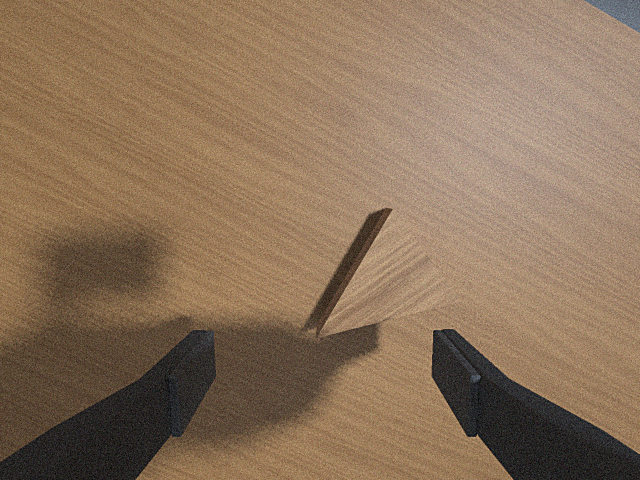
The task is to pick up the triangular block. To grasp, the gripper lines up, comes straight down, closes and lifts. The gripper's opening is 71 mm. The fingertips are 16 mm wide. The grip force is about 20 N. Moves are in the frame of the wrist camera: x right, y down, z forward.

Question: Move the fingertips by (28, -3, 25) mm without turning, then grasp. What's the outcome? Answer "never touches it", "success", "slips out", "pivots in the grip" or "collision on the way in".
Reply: success

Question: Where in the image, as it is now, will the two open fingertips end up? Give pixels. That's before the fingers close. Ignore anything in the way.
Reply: (304, 323) and (480, 323)

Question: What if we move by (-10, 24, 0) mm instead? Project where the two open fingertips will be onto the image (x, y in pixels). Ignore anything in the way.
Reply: (185, 427) and (401, 427)

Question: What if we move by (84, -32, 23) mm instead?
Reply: (443, 252) and (622, 251)

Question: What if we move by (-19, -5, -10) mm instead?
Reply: (141, 346) and (378, 346)

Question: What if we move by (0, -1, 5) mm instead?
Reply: (219, 346) and (427, 346)
